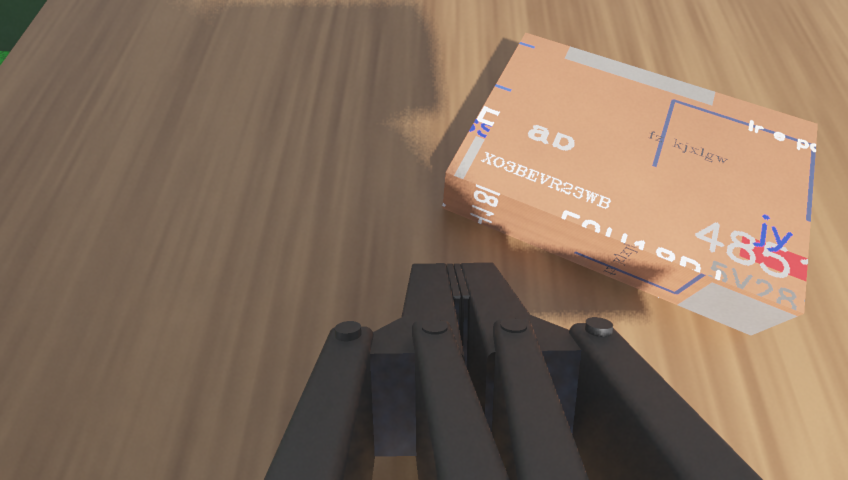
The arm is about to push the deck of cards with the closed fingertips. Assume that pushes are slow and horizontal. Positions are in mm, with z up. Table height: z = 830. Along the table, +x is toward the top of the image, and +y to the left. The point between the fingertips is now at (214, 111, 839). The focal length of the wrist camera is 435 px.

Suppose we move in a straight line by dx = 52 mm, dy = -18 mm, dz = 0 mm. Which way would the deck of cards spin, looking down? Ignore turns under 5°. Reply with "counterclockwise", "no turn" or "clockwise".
clockwise
